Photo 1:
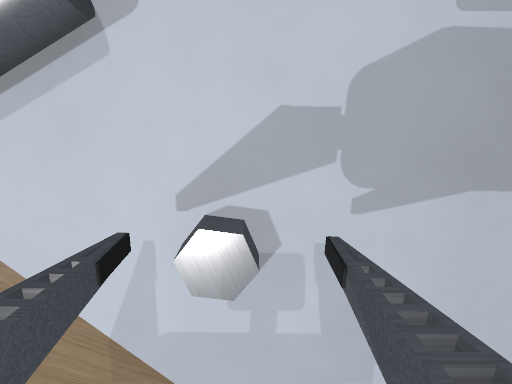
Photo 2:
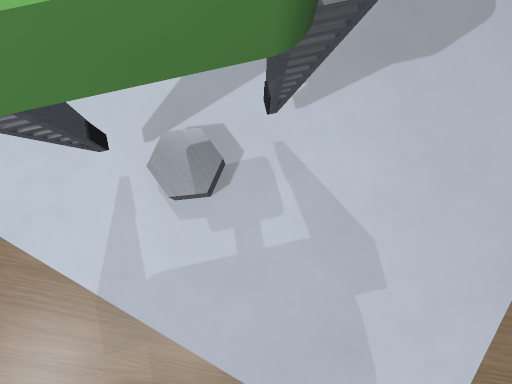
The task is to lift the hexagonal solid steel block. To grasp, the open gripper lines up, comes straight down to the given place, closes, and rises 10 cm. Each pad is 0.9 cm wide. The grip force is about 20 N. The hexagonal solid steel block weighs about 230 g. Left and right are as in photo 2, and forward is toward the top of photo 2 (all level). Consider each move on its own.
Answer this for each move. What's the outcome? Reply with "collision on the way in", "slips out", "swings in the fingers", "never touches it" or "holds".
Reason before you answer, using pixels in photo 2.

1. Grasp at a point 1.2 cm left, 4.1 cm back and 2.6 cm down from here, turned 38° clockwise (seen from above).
Open fingertips: [107, 169] and [240, 232]
Their height above the table: 0.6 cm
Way in: clear.
The fingers overlap it by 1.5 cm from their tips.
They meet a corner or a slope.
That's too steep for friction to hold.
Answer: slips out

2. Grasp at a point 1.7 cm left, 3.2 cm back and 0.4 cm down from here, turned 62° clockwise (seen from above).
Open fingertips: [106, 121] and [208, 242]
Their height above the table: 2.9 cm
Way in: clear.
Between the pads: nothing. They close 0.7 cm short of it.
Answer: never touches it

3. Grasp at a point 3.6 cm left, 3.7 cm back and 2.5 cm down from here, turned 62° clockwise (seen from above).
Open fingertips: [88, 138] and [181, 250]
Their height above the table: 0.8 cm
Way in: clear.
Between the pads: nothing. They close 1.1 cm to the side of it.
Answer: never touches it
